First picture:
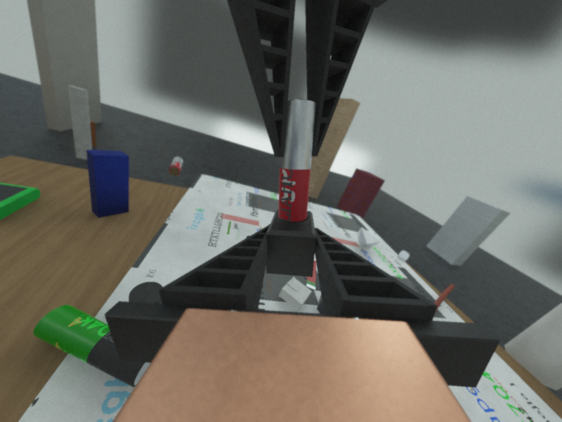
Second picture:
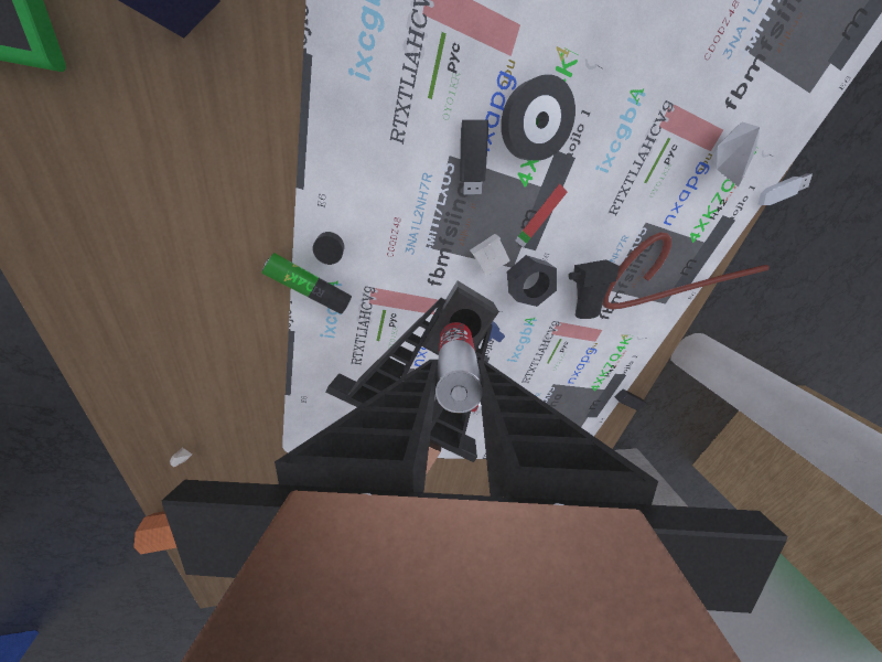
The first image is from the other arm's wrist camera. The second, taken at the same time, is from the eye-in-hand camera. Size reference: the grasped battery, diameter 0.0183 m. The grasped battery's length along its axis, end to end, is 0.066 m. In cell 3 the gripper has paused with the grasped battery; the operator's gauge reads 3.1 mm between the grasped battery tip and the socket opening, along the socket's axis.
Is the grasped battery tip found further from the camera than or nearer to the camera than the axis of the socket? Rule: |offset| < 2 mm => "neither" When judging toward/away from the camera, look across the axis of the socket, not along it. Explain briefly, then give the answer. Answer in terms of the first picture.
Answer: The first picture: tip at (292, 216), socket at (294, 216)
The second picture: tip at (455, 337), socket at (465, 324)
Let g be the gap along the axis, d the offset away from the first picture's camera, and s the offset to the right in the first picture
s ≈ -1.3 mm
In the first picture it looks -0.1 mm out along the axis: 0.94 g + 0.35 d = -0.1
In the second picture it looks 6.7 mm out along the axis: 0.28 g - 0.76 d + 0.59 s = 6.7
Solving: g = 3.1 mm, d = -8.7 mm
Answer: Nearer
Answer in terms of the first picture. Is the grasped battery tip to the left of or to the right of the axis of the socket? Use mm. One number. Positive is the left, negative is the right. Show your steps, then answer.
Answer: Tip at (292, 216), socket at (294, 216)
Gap along the axis ≈ 3.1 mm
Pushed straight in, it lands at (292, 221)
Its miss has a component of 1.9 px to the left
Scale that way ≈ 1.5 px/mm
Offset = 1.9 / 1.5 = 1.3 mm
Answer: 1.3
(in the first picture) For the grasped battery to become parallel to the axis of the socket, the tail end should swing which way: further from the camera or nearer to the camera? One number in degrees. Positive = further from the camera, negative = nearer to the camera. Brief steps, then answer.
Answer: If it were straight, the grasped battery would be seen about 70° from end-on
It's seen about 70° from end-on
Its tail end leans 70 - 70 = 0°
Answer: 0
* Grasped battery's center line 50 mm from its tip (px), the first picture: (297, 132)
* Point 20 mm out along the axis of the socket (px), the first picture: (295, 188)
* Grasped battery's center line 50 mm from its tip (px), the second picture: (458, 375)
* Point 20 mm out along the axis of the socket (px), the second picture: (466, 335)
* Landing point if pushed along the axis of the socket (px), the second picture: (455, 335)
